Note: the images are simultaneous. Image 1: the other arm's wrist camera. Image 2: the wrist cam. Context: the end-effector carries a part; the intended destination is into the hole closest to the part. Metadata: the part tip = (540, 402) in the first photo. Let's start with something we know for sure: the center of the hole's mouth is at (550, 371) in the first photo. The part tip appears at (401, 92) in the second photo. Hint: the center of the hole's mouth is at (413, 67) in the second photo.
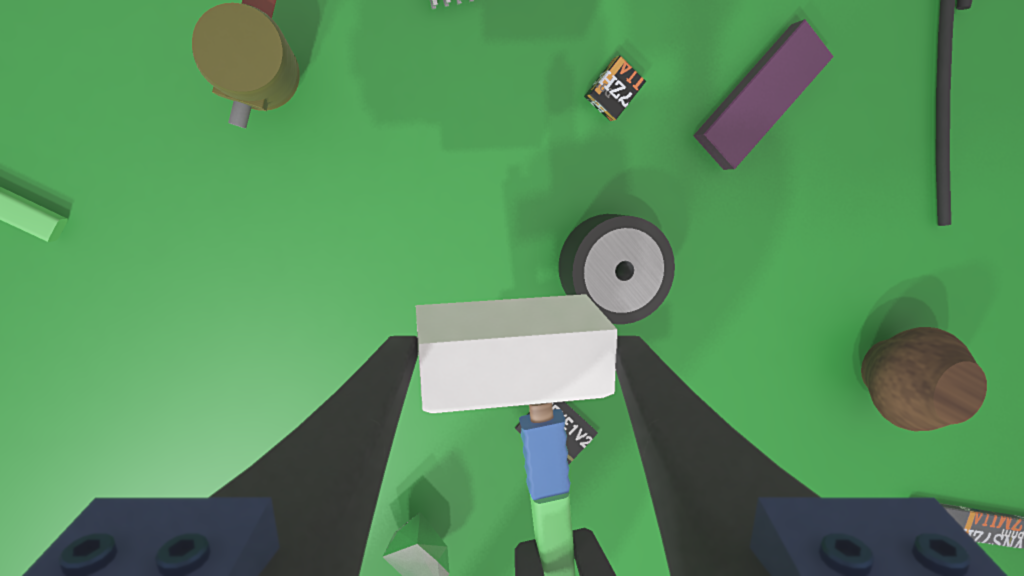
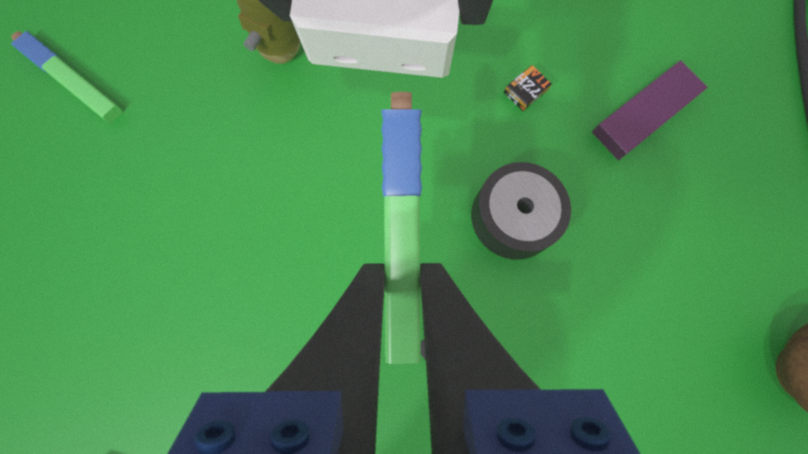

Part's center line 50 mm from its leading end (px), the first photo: (555, 551)
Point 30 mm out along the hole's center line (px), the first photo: (549, 482)
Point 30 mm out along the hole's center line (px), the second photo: (400, 176)
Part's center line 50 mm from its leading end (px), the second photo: (402, 281)
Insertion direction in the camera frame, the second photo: [0.11, -0.99, 0.12]
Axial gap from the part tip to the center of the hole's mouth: 7.6 mm
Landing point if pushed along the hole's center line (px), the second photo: (404, 65)
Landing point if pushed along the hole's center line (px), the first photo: (540, 372)

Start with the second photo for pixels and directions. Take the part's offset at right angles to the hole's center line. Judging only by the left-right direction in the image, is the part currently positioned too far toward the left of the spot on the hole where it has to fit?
Yes

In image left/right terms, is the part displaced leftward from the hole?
Yes

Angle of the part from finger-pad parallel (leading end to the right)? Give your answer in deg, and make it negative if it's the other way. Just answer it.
0

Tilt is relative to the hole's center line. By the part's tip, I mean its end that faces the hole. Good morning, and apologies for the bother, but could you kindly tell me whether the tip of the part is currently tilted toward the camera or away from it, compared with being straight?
Toward

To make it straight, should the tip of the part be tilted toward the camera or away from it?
The tip should be tilted 8° away from the camera.
